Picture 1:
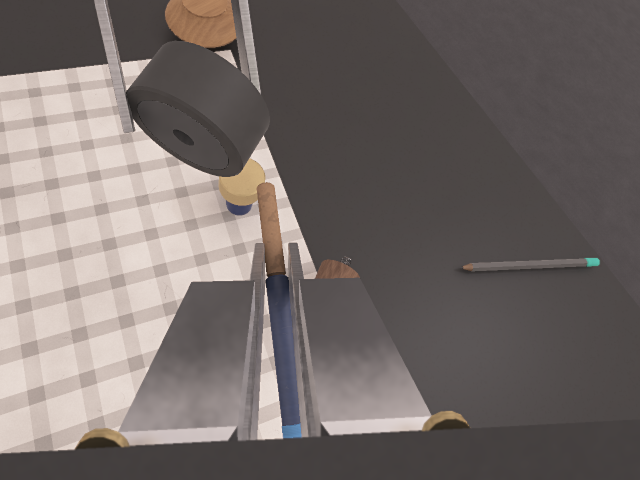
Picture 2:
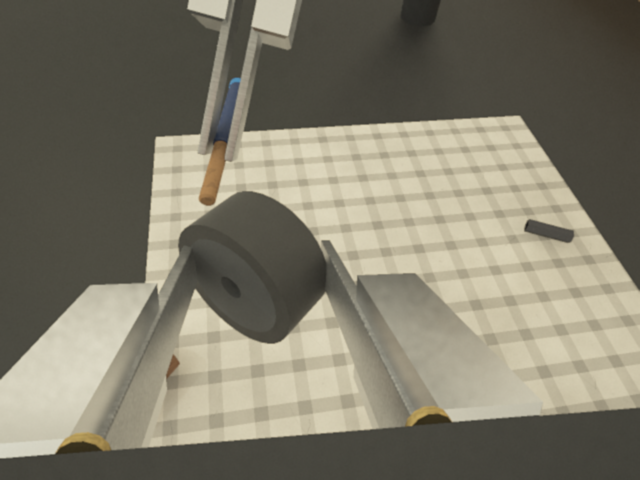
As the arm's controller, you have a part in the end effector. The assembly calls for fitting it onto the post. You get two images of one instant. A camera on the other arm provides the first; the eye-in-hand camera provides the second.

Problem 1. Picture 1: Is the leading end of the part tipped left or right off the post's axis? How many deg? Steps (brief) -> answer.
Leading end at [183, 137]
20 mm back along its center line: [213, 95]
If it were straight, that would be at [180, 89]
The difference has a component of 32.1 px right
At about 2.87 px/mm, that's 32.1 / 2.87 = 11.2 mm
Its tail end leans asin(11.2 / 20) = 34° that way, so its leading end points left
So: Left, 34 degrees
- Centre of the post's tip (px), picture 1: [265, 185]
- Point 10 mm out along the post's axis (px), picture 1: [262, 159]
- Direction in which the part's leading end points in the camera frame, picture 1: [-0.43, 0.84, -0.34]
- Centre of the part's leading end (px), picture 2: [273, 249]
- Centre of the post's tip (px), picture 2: [206, 201]
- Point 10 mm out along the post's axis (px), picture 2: [201, 221]
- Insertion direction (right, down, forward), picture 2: [0.03, -0.75, 0.67]
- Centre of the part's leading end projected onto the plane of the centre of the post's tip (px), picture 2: [278, 207]
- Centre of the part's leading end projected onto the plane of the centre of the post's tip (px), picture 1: [186, 189]
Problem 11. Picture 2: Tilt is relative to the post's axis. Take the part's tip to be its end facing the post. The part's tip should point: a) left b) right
a
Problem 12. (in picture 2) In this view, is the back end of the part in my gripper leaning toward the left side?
Yes
